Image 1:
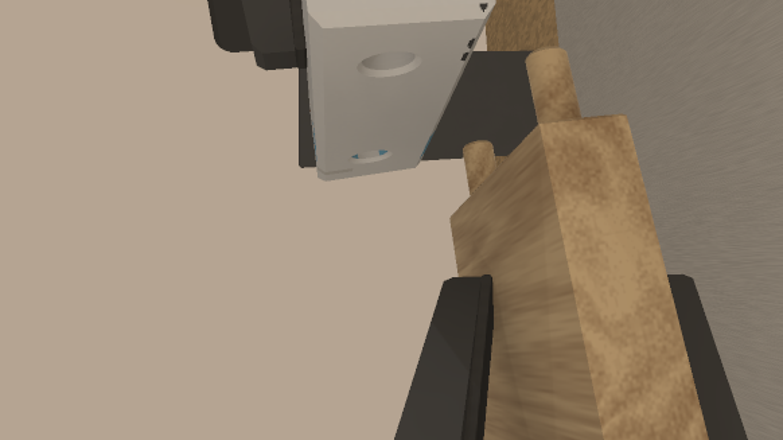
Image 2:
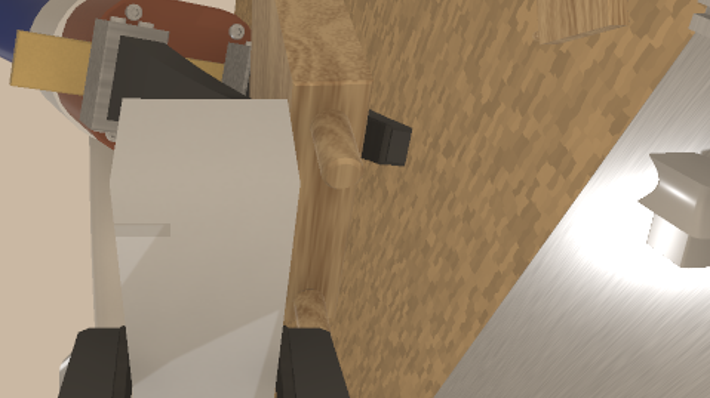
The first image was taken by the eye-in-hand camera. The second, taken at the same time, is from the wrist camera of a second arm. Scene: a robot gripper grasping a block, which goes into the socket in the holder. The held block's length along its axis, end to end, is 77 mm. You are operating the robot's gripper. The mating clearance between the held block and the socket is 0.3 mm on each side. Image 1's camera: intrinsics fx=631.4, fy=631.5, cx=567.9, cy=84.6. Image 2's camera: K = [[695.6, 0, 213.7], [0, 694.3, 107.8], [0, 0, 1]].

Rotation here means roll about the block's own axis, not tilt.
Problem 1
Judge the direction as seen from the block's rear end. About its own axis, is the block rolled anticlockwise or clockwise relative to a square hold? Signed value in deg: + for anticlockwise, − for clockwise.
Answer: -21

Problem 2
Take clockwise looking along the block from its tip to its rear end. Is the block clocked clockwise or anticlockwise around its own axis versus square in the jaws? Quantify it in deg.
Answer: anticlockwise, 21°

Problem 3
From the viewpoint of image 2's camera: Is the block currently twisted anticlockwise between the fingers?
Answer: yes
